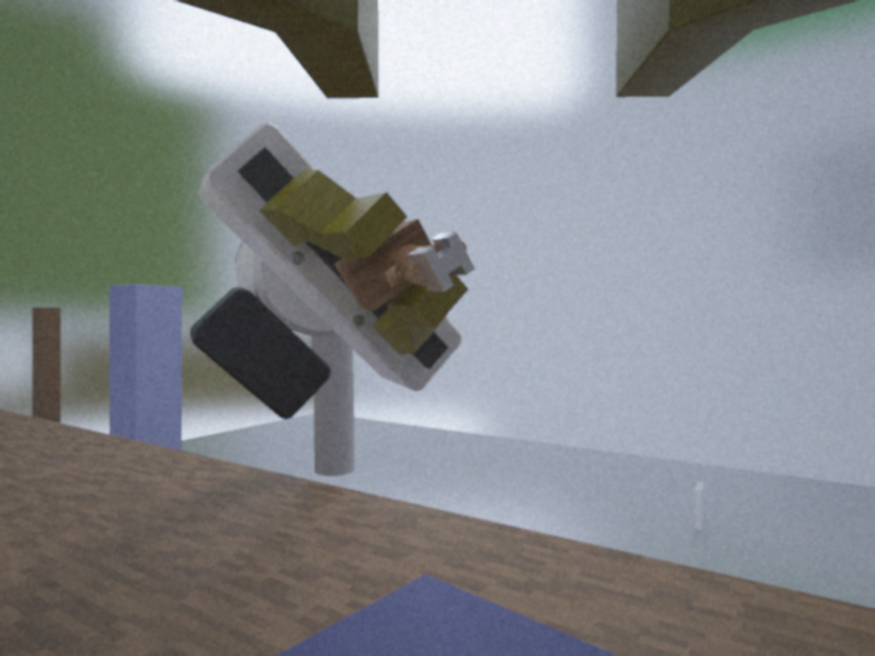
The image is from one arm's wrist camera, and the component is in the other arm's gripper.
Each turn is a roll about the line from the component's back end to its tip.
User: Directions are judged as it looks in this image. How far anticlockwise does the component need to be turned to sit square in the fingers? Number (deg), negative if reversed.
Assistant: 13.0
